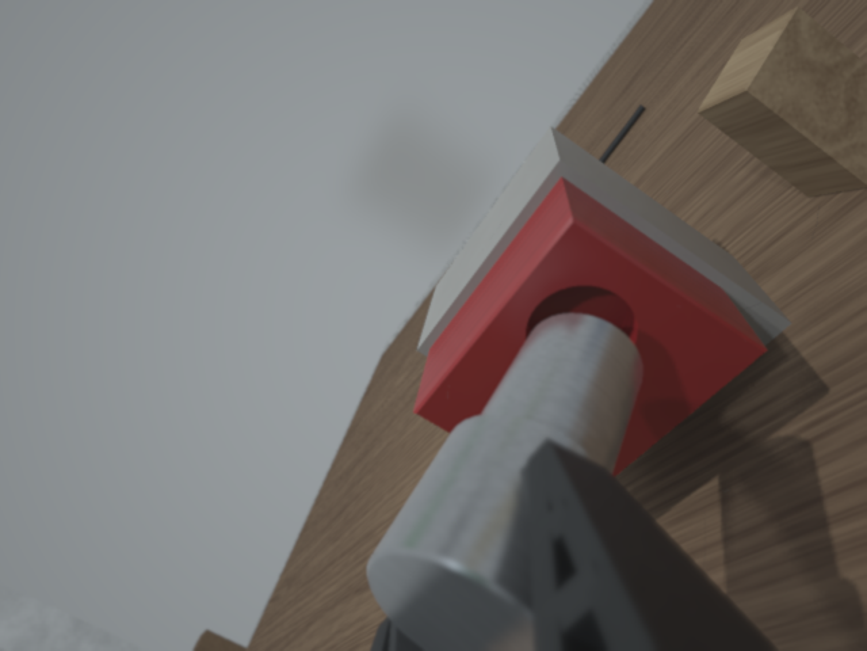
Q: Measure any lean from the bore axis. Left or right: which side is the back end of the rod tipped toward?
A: Left
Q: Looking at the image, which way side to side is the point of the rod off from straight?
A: Right
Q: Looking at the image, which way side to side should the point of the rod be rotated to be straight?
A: Left
